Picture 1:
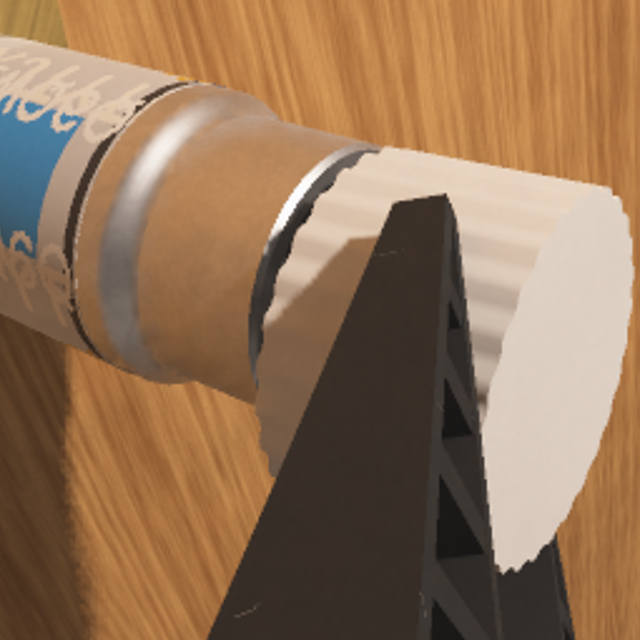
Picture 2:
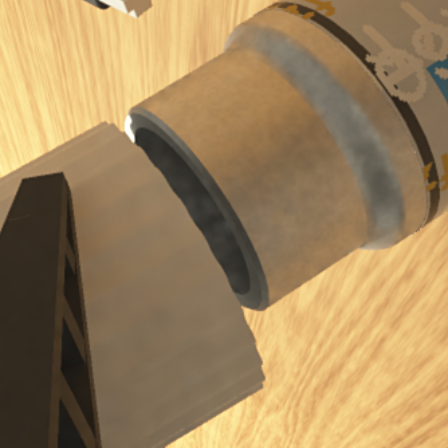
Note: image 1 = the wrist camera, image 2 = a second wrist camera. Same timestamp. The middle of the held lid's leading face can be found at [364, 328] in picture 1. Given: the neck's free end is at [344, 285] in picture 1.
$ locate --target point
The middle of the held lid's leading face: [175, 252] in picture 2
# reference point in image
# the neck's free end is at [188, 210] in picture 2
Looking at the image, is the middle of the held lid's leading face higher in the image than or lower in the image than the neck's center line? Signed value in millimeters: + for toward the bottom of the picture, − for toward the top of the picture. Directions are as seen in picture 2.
3.7
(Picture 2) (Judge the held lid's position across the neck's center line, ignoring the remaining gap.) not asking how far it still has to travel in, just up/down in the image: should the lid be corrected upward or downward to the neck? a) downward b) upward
b
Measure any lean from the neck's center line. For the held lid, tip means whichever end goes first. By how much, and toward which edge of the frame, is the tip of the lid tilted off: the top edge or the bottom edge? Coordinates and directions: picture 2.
3° toward the bottom edge
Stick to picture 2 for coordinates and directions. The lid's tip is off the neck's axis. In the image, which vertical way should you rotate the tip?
Up
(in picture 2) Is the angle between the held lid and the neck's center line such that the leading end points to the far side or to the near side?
near side
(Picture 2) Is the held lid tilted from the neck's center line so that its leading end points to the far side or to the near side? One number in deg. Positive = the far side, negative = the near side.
-2
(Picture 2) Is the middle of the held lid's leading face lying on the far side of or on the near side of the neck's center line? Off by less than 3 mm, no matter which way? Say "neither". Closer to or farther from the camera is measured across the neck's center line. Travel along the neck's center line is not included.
neither
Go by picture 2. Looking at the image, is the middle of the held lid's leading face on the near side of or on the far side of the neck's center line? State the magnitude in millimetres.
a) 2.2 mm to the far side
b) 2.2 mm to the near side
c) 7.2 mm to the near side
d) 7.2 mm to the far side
b
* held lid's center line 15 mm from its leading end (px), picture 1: [488, 362]
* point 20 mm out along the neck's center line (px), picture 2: [67, 286]
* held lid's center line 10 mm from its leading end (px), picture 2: [111, 288]
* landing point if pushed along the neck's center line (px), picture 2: [207, 231]
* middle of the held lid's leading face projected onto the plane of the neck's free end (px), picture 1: [324, 315]
